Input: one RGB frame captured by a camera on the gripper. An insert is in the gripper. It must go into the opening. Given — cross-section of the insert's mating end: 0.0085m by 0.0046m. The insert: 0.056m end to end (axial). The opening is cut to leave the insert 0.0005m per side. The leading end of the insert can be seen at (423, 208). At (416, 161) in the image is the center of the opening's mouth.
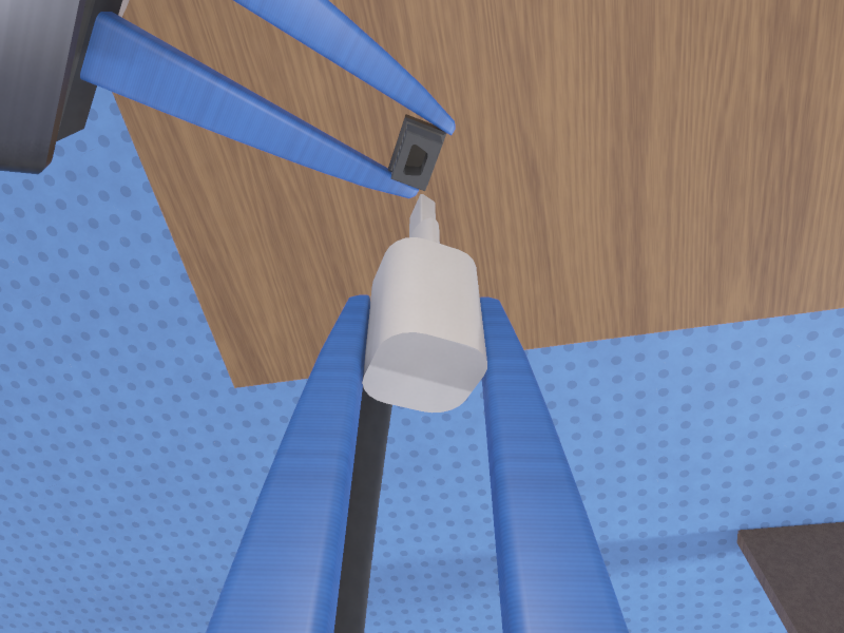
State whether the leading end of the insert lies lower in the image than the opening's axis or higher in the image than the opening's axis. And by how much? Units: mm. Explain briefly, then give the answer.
Tip at (423, 208), opening at (416, 161)
Gap along the axis ≈ 28.3 mm
Pushed straight in, it lands at (422, 182)
Its miss has a component of 20.7 px toward the bottom of the picture
Scale that way ≈ 3.29 px/mm
Offset = 20.7 / 3.29 = 6.3 mm
So: 6.3 mm lower
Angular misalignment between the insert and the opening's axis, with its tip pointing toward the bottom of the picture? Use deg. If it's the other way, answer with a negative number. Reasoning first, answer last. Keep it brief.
Tip at (423, 208)
50 mm back along its center line: (423, 351)
If it were straight, that would be at (423, 288)
The difference has a component of 68.2 px toward the bottom of the picture
At about 4.72 px/mm, that's 68.2 / 4.72 = 14.4 mm
Its back end leans asin(14.4 / 50) = 17° that way, so its tip points toward the top of the picture
So: -17
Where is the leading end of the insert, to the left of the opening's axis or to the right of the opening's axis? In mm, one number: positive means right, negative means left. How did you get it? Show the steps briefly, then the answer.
Tip at (423, 208), opening at (416, 161)
Gap along the axis ≈ 28.3 mm
Pushed straight in, it lands at (422, 182)
Its miss has a component of 6.6 px right
Scale that way ≈ 3.25 px/mm
Offset = 6.6 / 3.25 = 2.0 mm
So: 2.0
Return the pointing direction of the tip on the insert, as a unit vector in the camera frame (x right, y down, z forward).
[0.00, -0.70, 0.71]
